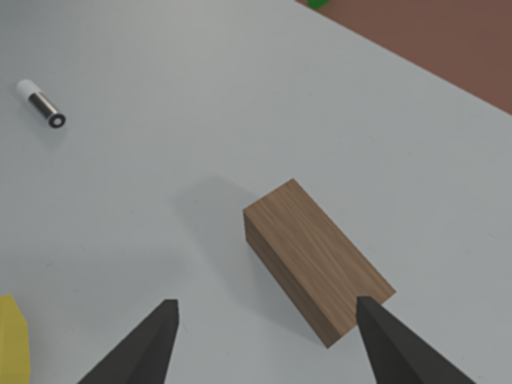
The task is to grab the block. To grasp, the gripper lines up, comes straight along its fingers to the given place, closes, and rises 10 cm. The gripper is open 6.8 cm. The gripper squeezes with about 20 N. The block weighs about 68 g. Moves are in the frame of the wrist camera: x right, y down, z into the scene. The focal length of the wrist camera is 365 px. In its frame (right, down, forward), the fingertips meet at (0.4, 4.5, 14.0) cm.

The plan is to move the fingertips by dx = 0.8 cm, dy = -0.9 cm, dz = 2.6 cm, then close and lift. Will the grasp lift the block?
No

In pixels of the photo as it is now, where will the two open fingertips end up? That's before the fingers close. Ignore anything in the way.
(208, 270) and (358, 268)

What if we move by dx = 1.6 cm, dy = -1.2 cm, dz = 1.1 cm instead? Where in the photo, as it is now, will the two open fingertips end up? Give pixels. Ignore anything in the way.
(221, 271) and (386, 269)

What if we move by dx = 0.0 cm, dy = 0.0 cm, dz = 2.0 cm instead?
(188, 294) and (343, 292)

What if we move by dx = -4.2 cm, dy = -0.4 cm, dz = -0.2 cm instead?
(68, 301) and (247, 298)

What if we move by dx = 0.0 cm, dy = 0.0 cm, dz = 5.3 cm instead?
(199, 277) and (328, 275)
